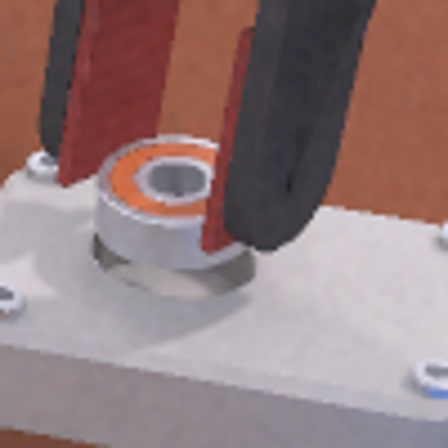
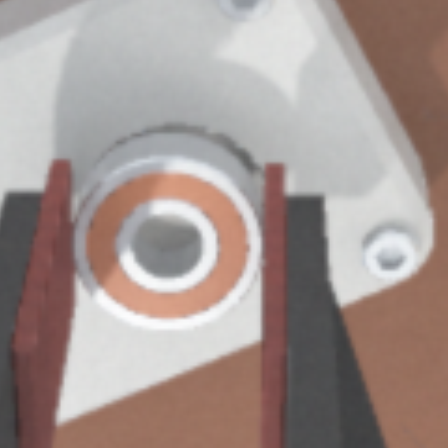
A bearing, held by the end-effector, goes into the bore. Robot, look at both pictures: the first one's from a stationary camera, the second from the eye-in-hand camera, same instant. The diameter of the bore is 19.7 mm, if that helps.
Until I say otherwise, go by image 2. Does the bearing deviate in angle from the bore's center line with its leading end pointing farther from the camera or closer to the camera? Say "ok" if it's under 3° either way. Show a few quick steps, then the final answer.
If it were straight, the bearing would be seen about 32° from end-on
It's seen about 25° from end-on
Its back end leans 32 - 25 = 7° closer to the camera, so its leading end points farther from the camera
Answer: Farther

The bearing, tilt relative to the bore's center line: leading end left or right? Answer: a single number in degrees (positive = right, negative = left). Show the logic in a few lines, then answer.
Leading end at (170, 218)
10 mm back along its center line: (166, 261)
If it were straight, that would be at (165, 271)
The difference has a component of 0.3 px right
At about 10.1 px/mm, that's 0.3 / 10.1 = 0.0 mm
Its back end leans asin(0.0 / 10) = 0° that way
Answer: 0

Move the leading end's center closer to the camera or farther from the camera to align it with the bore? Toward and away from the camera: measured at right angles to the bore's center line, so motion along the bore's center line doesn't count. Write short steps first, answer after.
Image 2: leading end at (170, 218), bore at (178, 207)
Image 1: leading end at (174, 224), bore at (175, 254)
Let g be the gap along the axis, d the offset away from image 2's camera, and s the offset to the right in image 2
s ≈ -0.8 mm
In image 2 it looks 1.2 mm out along the axis: 0.53 g + 0.85 d = 1.2
In image 1 it looks 3.7 mm out along the axis: 0.87 g + 0.4 d + 0.29 s = 3.7
Solving: g = 5.4 mm, d = -2.0 mm
Answer: Farther

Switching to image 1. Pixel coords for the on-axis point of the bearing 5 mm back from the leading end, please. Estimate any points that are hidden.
(176, 190)

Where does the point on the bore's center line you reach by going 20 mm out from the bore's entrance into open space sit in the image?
(195, 112)

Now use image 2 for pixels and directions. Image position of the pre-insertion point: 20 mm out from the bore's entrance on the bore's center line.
(169, 316)

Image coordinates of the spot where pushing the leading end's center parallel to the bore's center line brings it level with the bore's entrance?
(172, 191)

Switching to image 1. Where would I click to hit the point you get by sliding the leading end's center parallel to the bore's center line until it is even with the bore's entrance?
(169, 262)

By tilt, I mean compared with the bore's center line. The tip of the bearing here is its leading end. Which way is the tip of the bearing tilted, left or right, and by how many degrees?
Right, 4 degrees

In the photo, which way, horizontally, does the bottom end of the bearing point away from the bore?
Right
